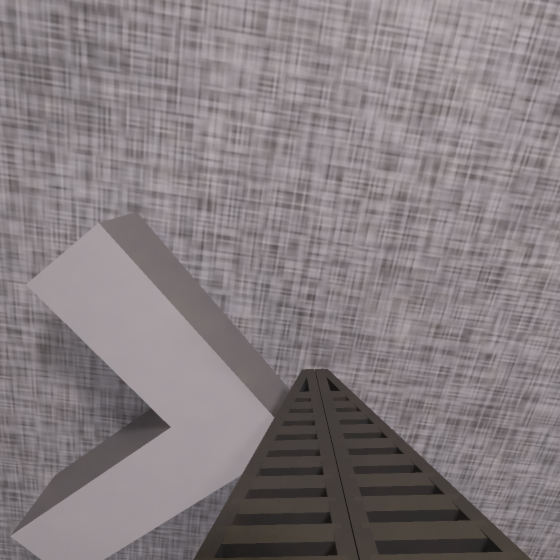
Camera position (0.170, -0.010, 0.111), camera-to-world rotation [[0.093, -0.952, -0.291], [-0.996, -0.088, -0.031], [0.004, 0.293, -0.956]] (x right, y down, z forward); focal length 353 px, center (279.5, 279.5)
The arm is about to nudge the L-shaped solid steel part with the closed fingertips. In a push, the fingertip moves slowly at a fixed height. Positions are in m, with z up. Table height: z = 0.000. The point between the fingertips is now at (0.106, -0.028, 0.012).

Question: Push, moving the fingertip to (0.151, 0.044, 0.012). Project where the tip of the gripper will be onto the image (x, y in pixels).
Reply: (77, 225)

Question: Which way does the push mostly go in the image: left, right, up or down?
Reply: left

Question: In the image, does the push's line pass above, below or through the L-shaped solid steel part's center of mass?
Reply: Above it

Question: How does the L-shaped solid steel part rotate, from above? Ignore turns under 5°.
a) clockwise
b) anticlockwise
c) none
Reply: b

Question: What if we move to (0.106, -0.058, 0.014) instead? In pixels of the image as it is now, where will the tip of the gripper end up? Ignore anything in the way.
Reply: (410, 394)

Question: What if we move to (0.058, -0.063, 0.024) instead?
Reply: (406, 539)

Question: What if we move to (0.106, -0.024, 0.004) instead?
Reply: (300, 370)

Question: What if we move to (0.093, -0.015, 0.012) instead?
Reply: (270, 416)

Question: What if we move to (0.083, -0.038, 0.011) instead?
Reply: (333, 443)
